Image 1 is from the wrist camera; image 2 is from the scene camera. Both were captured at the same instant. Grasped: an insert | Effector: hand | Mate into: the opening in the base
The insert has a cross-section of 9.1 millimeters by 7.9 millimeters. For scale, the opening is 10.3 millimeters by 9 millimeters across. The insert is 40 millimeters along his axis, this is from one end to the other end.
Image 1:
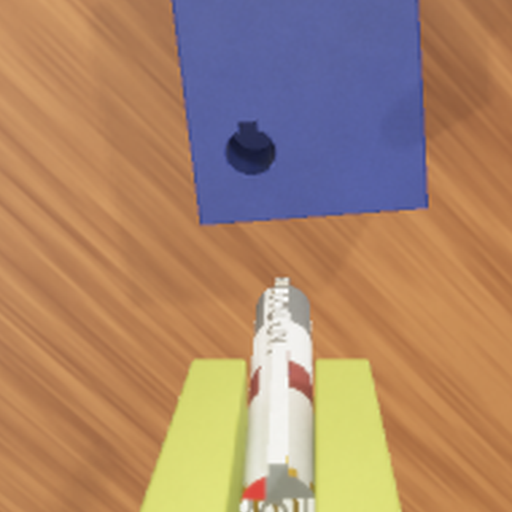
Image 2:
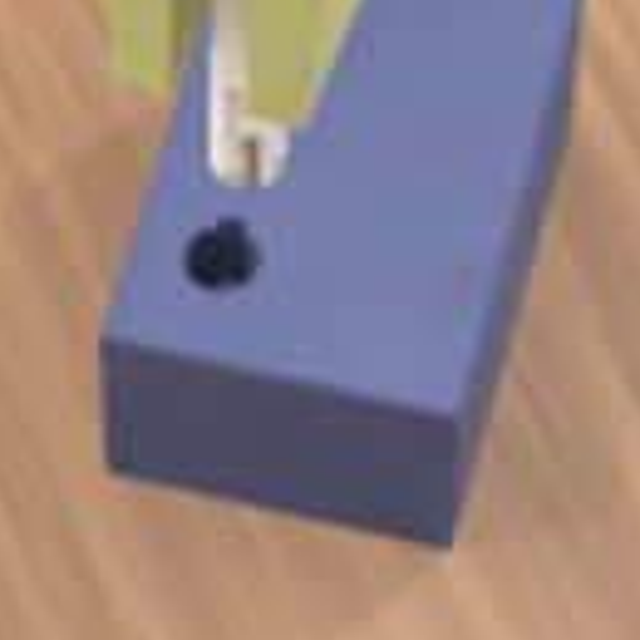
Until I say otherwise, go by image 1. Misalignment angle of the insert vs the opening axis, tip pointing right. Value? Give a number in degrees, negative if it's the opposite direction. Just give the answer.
-1
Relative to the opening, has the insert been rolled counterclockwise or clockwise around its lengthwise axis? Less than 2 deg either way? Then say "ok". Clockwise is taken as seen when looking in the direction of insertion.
Clockwise
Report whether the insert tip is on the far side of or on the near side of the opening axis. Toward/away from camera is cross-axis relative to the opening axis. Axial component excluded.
Far side
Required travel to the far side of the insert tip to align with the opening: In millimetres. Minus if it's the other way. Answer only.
-9
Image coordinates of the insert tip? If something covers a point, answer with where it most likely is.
x=283, y=309
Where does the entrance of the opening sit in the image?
x=250, y=152
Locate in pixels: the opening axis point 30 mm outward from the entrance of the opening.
x=238, y=223
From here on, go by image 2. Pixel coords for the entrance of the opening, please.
x=221, y=258
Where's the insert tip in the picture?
x=247, y=157
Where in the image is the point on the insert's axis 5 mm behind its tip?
x=248, y=131
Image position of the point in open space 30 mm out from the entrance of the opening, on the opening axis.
x=219, y=109
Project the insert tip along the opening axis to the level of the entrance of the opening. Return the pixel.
x=248, y=344
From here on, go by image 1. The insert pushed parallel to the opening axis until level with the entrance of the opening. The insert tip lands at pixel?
x=289, y=203
